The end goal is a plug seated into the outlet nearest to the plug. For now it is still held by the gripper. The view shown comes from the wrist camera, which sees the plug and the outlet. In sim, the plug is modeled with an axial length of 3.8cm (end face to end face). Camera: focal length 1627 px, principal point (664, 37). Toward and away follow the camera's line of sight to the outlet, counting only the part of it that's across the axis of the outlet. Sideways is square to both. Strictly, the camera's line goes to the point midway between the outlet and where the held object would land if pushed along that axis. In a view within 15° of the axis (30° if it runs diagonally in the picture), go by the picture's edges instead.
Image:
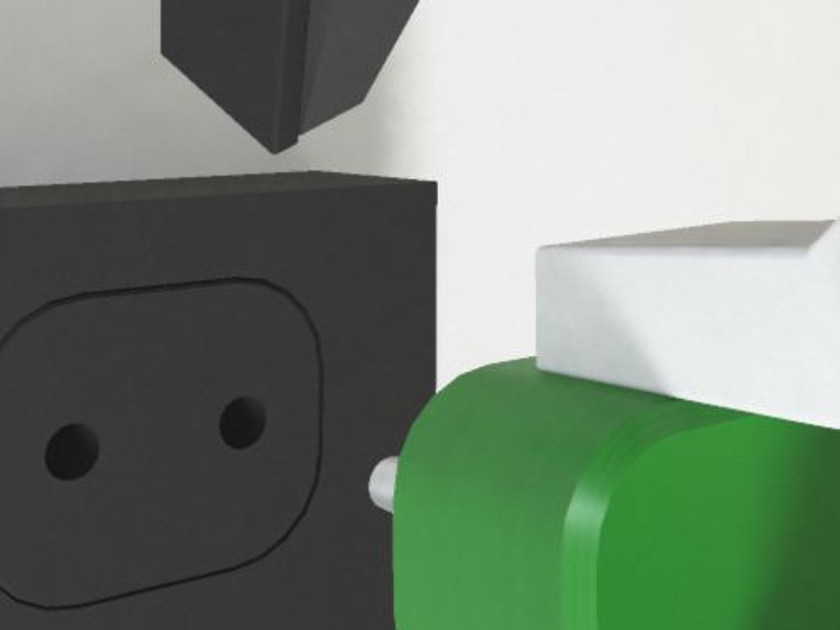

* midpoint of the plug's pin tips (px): (478, 460)
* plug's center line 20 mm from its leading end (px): (627, 507)
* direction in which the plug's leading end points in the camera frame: [-0.68, 0.00, 0.73]
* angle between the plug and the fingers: 3°
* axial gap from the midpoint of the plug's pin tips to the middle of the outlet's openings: 42 mm
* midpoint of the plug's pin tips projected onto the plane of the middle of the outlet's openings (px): (233, 391)
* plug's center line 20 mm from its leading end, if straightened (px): (634, 504)

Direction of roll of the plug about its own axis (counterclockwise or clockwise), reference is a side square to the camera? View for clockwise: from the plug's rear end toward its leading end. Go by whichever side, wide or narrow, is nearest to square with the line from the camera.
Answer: counterclockwise

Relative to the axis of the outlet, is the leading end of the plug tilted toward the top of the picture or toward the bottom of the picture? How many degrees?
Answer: up, 1°

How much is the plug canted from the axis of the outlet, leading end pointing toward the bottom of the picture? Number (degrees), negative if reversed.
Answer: -1

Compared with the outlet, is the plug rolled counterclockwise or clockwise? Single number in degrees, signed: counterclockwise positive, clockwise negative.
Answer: 1

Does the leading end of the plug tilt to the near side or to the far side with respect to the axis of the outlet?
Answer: far side

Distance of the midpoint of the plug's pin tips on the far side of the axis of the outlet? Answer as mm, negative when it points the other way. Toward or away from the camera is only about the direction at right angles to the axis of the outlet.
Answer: 6

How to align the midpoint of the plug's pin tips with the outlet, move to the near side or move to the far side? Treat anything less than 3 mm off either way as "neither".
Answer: near side
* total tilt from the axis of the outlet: 2°
